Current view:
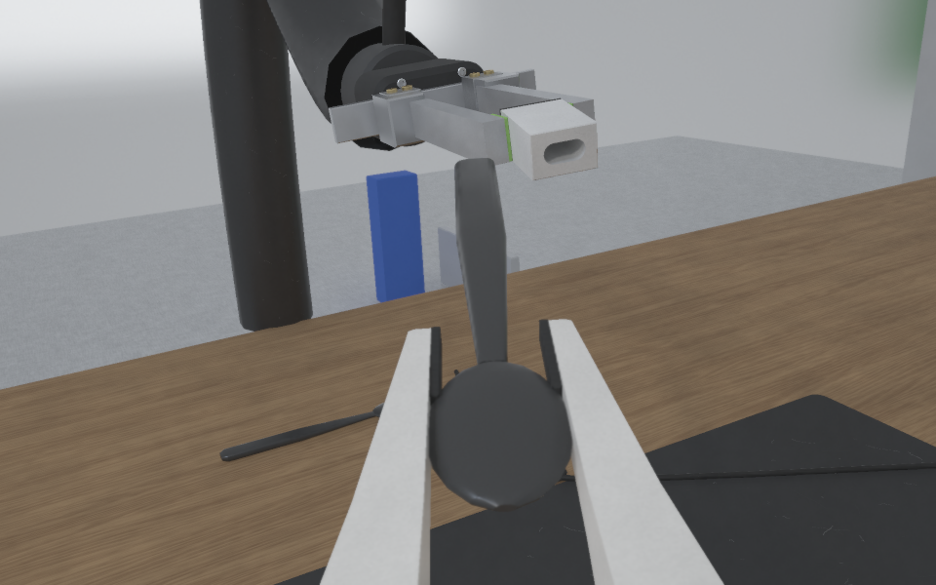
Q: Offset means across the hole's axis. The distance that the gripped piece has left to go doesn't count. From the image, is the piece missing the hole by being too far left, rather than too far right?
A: Yes
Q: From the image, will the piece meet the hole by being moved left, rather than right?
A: No
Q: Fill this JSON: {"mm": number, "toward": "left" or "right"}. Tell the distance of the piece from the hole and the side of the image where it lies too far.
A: {"mm": 34.7, "toward": "left"}
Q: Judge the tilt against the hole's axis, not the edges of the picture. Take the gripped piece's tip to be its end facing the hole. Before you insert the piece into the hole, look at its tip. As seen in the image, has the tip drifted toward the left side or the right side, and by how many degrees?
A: The right side, 13 degrees
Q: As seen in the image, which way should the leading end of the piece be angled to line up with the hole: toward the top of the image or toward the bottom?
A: bottom
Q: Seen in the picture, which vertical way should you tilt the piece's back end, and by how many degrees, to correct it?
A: Up, 2°
